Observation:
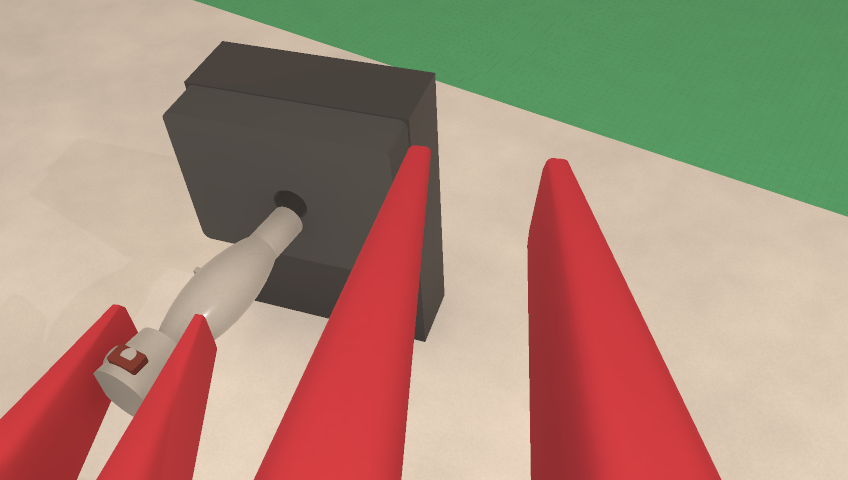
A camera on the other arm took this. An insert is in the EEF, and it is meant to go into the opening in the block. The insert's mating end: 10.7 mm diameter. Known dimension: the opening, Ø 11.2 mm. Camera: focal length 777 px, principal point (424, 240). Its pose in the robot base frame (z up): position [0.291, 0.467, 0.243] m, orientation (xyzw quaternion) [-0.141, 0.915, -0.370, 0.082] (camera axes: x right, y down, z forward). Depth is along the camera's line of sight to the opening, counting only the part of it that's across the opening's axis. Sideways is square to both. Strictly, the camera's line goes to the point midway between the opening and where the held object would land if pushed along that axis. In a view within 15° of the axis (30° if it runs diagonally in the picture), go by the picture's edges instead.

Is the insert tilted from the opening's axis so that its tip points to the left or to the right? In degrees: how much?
8° right
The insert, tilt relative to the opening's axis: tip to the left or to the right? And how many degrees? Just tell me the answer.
8° right
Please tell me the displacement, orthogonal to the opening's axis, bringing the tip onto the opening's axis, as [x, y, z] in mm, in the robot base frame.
[-1.0, 0.0, 5.9]
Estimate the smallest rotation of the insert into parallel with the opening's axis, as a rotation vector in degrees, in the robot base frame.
[-1, 0, 10]
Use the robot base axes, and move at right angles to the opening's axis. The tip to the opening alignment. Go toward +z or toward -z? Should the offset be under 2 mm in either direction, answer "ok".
+z
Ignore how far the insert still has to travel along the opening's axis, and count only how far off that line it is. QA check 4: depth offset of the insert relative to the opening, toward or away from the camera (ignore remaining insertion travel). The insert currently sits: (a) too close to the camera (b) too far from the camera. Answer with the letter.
b
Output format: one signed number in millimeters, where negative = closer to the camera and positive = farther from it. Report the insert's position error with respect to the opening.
5.6
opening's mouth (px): (290, 204)
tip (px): (289, 219)
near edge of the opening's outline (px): (296, 194)
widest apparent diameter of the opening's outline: 36 px
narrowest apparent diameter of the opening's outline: 22 px
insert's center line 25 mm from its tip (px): (241, 270)
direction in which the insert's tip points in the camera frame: [0.47, -0.64, 0.61]
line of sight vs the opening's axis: 52°
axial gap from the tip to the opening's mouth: 1.0 mm
